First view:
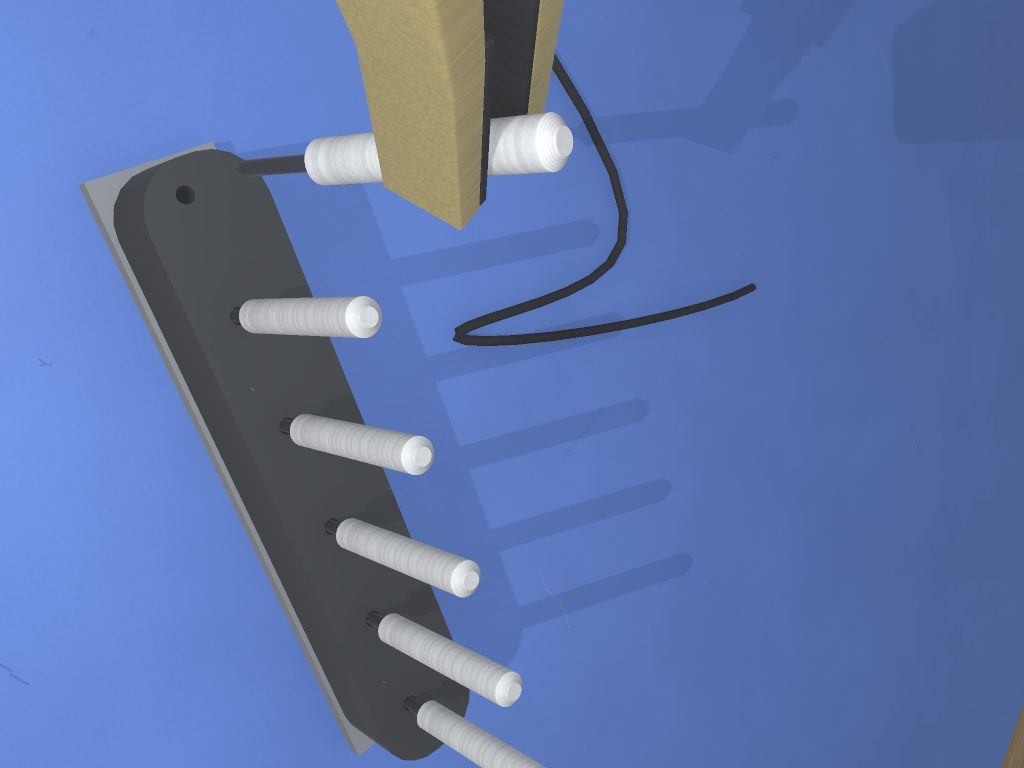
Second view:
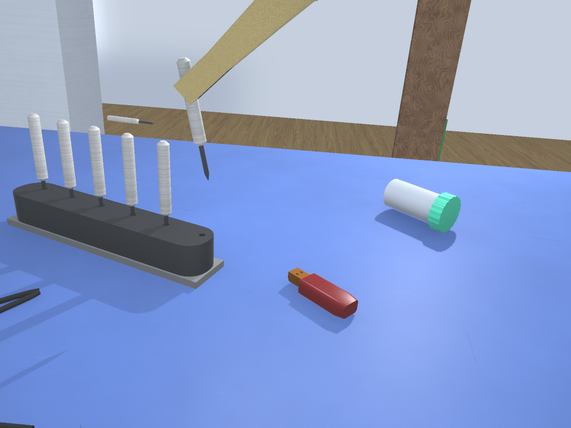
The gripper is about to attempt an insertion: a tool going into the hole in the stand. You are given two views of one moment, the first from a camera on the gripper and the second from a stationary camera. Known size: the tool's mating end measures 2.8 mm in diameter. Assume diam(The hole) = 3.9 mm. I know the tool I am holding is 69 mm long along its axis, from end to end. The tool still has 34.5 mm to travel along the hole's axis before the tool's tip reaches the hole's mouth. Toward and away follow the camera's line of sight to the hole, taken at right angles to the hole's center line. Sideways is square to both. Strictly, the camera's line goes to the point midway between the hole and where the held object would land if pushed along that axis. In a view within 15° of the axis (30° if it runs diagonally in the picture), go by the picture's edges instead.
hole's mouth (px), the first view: (185, 194)
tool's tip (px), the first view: (233, 169)
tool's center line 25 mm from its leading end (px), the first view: (329, 161)
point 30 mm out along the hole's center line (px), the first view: (246, 177)
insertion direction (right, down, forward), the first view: [-0.64, -0.06, 0.76]
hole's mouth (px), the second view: (202, 234)
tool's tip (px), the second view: (208, 180)
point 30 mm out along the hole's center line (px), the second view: (201, 188)
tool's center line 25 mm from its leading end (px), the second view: (199, 139)
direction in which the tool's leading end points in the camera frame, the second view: [0.11, 0.87, 0.48]
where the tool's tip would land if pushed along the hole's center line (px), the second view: (208, 233)
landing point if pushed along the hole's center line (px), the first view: (165, 191)
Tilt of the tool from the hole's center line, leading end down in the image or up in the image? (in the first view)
up
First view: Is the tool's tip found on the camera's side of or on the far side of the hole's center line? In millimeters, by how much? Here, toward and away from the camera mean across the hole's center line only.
3.7 mm to the camera's side
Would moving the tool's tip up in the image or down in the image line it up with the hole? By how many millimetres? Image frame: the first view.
1.8 mm down
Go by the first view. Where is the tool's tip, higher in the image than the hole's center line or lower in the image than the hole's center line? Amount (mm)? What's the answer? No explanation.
1.8 mm higher
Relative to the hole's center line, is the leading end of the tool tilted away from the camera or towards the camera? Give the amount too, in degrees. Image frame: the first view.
9° towards
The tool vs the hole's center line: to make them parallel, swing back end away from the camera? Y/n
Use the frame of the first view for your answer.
no
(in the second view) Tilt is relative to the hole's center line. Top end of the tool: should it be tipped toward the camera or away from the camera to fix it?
away
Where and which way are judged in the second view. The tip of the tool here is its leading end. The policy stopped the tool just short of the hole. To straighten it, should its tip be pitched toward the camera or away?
Its tip should be pitched toward the camera.
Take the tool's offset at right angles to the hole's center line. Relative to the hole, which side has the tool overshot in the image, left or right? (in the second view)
Right
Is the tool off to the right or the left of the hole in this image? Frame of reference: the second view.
The right
